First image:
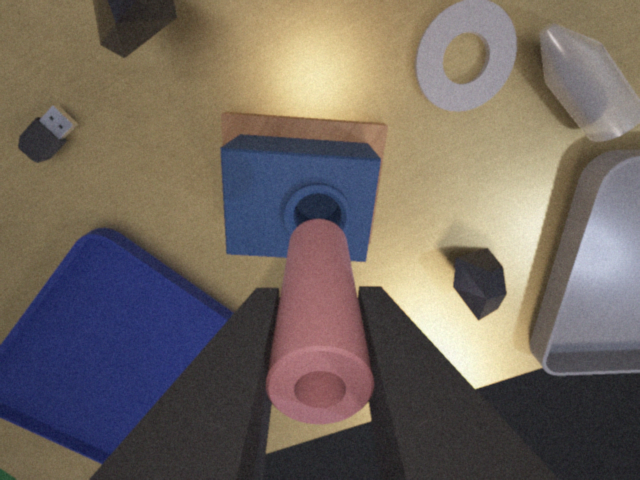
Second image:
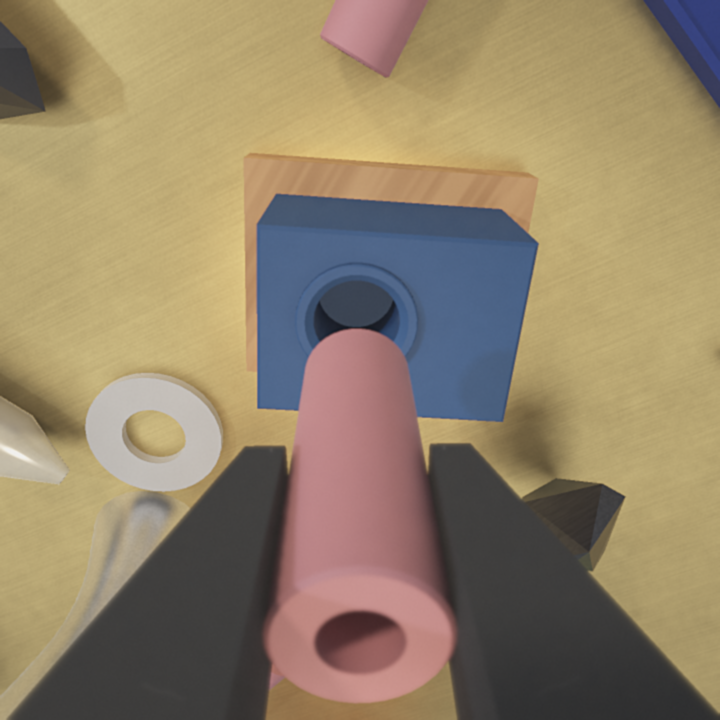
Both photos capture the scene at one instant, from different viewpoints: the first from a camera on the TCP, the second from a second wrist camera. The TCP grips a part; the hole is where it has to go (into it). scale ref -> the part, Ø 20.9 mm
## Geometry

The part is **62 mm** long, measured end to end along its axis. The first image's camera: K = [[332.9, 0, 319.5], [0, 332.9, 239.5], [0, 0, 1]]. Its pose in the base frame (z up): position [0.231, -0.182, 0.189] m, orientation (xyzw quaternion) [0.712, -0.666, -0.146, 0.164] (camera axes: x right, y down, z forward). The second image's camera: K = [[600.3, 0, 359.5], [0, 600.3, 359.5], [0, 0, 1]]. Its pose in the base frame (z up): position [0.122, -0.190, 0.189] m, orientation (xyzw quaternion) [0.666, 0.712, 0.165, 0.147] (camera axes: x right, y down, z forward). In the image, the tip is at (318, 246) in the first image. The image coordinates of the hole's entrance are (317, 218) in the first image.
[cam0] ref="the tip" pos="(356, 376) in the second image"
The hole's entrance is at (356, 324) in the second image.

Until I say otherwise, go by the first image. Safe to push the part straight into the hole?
Yes. It's lined up and straight, so guide it straight in.
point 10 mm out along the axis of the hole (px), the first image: (317, 227)
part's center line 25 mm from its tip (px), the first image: (318, 283)
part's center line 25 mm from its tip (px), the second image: (357, 447)
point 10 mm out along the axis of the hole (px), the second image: (356, 341)
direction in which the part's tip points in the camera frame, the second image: [-0.01, -0.43, 0.90]
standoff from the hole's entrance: 27.5 mm
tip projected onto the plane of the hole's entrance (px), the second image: (356, 325)
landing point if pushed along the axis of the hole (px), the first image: (317, 217)

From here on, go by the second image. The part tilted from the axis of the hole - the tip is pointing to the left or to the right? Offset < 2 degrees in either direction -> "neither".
neither
